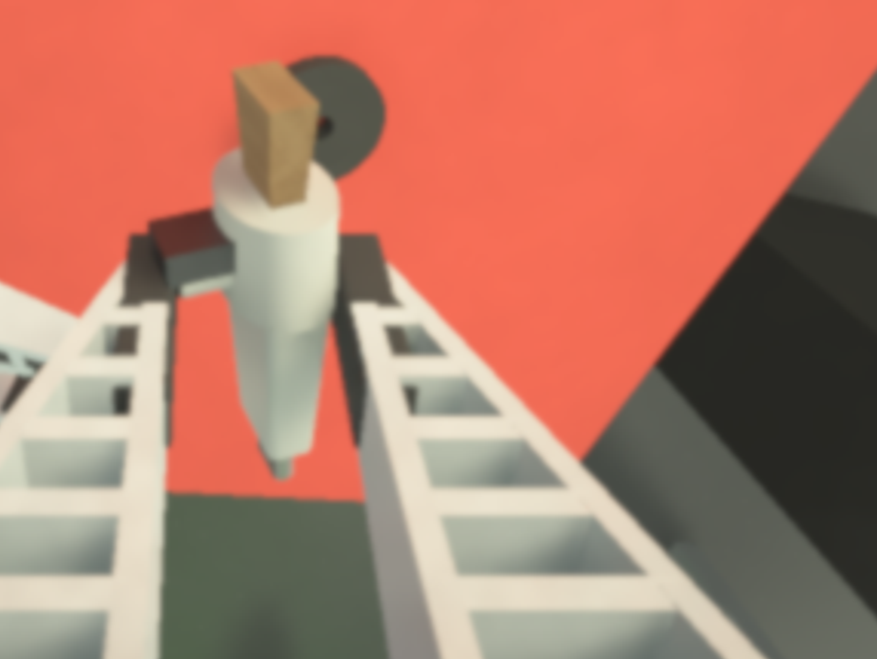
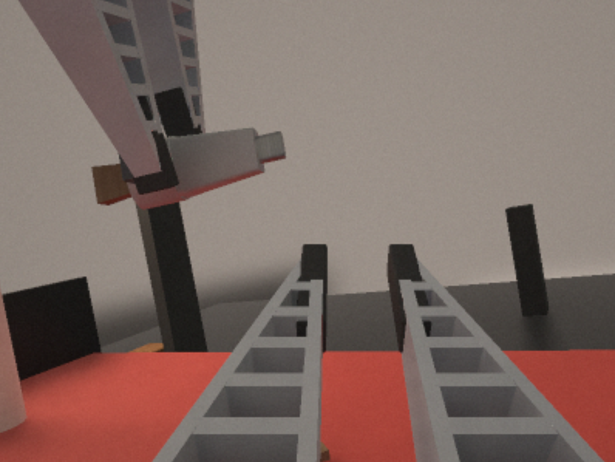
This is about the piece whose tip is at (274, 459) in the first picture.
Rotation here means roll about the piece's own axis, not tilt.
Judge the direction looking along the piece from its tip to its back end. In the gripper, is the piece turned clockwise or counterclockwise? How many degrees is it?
18° clockwise
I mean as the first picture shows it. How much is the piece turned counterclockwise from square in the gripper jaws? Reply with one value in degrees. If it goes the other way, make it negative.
18
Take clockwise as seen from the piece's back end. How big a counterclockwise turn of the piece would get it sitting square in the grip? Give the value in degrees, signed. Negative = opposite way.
-18
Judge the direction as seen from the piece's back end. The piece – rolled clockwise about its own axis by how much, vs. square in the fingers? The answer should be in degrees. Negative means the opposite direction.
-18
